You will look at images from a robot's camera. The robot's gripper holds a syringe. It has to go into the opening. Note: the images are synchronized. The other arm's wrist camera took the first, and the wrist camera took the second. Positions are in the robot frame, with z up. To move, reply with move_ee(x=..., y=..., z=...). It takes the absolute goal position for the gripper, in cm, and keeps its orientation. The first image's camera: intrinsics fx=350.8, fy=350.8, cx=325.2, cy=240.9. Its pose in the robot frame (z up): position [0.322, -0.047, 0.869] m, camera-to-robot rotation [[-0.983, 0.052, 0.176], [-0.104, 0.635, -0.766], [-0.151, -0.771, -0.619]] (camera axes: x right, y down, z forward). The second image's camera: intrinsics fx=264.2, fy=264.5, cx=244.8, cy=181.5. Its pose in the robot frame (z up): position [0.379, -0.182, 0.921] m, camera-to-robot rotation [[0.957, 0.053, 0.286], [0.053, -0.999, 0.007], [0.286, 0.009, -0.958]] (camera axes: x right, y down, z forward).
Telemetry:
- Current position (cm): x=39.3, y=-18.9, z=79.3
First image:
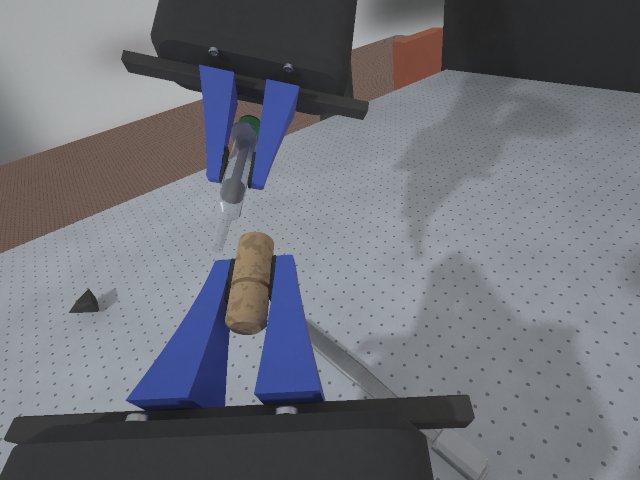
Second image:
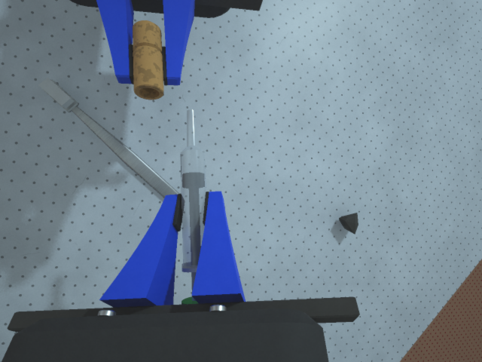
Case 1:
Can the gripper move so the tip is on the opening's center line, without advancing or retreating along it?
move_ee(x=37.4, y=-18.9, z=80.0)
